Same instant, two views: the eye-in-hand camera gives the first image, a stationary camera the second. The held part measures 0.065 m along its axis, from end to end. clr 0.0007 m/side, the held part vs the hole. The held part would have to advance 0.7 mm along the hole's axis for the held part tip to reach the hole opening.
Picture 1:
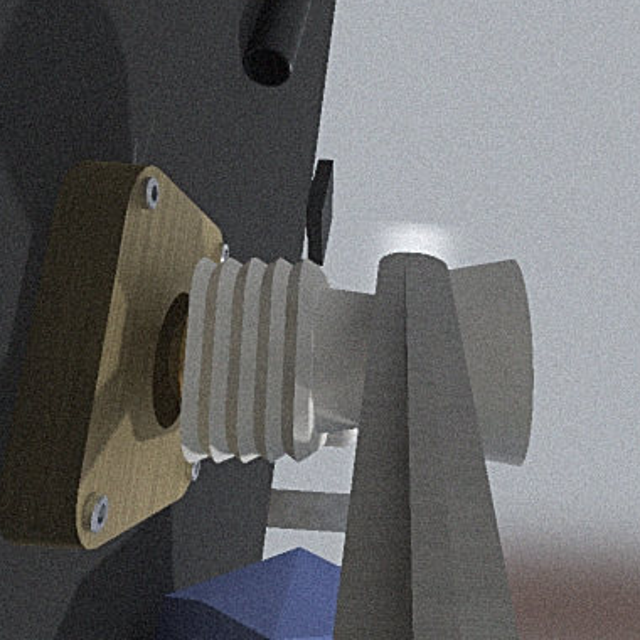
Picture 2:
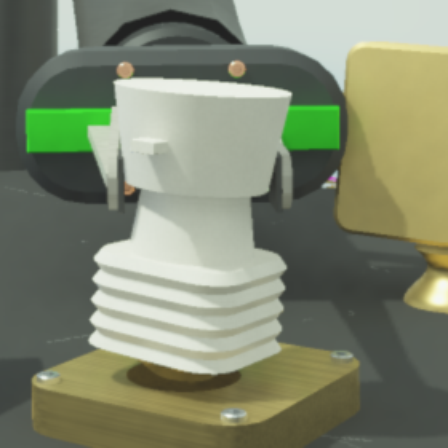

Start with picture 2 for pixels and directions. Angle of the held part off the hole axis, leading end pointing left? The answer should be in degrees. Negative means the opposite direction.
+4
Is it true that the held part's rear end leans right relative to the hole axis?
Yes
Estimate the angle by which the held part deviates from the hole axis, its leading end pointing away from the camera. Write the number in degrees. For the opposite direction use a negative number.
0
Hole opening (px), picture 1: (176, 359)
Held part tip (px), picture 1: (181, 358)
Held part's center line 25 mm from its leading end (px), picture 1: (309, 358)
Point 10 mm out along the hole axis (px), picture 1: (228, 362)
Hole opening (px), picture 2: (183, 374)
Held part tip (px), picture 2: (183, 371)
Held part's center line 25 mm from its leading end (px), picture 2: (190, 262)
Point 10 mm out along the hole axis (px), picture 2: (182, 330)
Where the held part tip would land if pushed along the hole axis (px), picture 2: (183, 374)
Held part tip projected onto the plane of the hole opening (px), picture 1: (177, 358)
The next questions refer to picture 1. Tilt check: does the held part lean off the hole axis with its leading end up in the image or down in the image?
Down
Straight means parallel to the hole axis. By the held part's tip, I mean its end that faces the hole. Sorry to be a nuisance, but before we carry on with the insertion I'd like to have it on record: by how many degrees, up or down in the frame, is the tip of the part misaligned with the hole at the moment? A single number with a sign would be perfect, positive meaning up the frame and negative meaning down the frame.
-4°
